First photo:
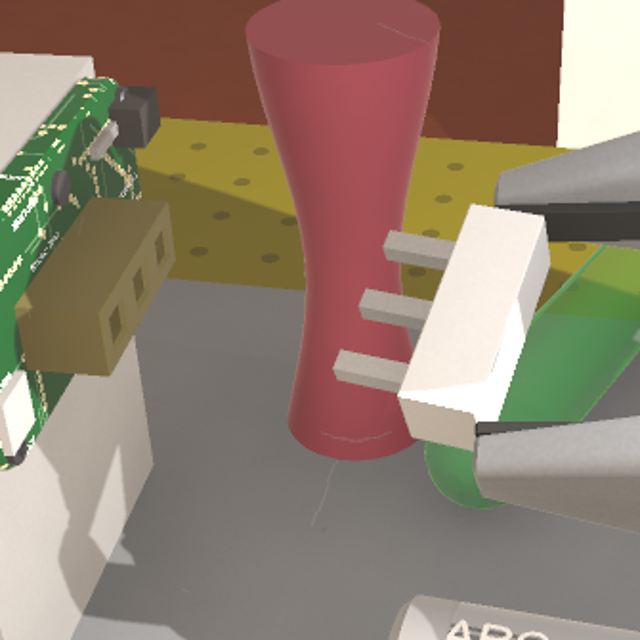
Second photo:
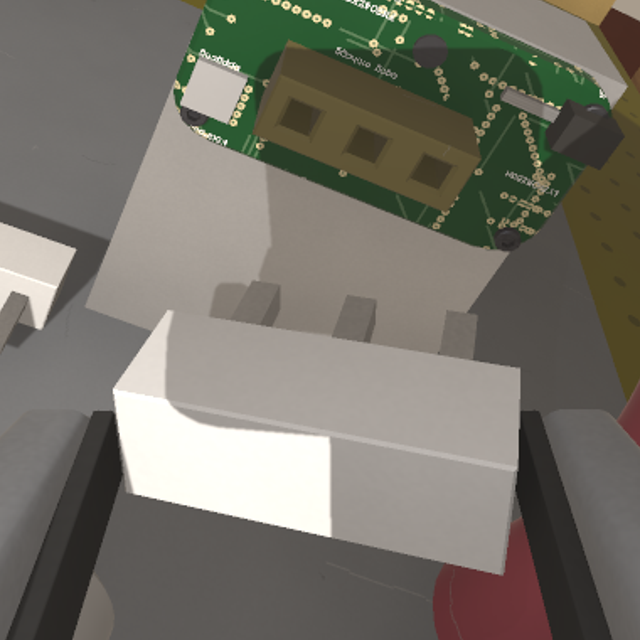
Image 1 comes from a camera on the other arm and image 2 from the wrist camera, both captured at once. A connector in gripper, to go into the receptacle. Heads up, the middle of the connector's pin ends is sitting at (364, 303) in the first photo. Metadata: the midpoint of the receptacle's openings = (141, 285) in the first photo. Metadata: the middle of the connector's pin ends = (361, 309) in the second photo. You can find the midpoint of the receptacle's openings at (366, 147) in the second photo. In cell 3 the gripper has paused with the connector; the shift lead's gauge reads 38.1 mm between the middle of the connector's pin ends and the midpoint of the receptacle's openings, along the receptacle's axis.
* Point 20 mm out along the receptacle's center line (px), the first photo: (257, 293)
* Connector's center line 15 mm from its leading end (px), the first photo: (450, 320)
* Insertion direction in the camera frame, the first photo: [-0.99, -0.08, 0.15]
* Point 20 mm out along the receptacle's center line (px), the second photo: (365, 220)
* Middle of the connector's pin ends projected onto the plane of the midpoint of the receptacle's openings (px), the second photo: (364, 146)
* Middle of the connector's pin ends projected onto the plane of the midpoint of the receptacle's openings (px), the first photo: (140, 286)
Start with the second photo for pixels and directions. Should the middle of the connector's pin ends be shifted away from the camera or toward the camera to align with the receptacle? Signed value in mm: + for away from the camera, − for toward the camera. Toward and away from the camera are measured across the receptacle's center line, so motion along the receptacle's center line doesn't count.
0.2
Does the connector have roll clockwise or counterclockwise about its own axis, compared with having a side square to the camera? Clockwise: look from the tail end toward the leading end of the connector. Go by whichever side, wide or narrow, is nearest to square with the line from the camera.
Counterclockwise
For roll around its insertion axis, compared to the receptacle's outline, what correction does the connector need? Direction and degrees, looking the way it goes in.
Clockwise 25°
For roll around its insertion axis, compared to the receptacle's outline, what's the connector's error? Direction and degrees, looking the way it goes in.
Counterclockwise 25°
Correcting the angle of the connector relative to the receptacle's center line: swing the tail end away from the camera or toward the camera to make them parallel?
Away
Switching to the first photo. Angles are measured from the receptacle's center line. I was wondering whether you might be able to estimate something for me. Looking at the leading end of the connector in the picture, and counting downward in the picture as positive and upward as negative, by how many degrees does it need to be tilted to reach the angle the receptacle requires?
+7°
